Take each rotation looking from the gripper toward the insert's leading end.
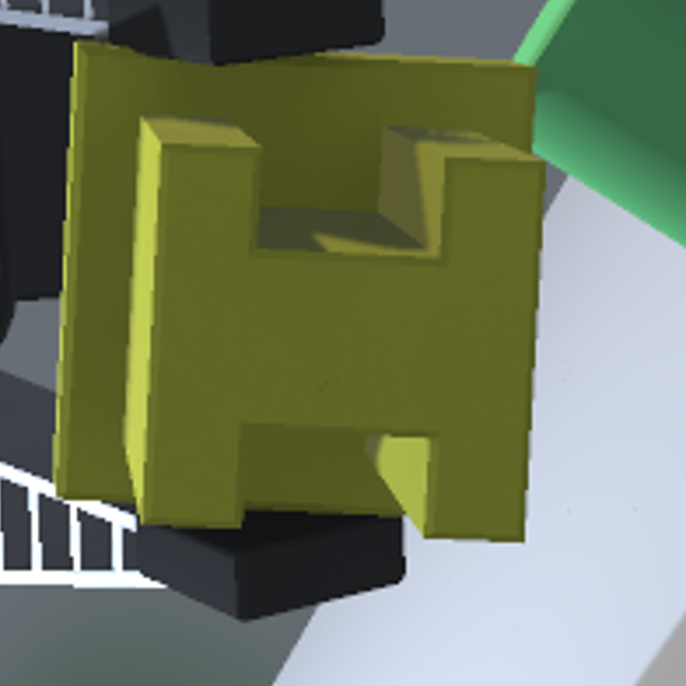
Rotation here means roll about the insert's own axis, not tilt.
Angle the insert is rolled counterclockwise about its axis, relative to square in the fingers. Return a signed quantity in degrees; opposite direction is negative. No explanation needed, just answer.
6
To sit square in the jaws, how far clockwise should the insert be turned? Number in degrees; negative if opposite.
6
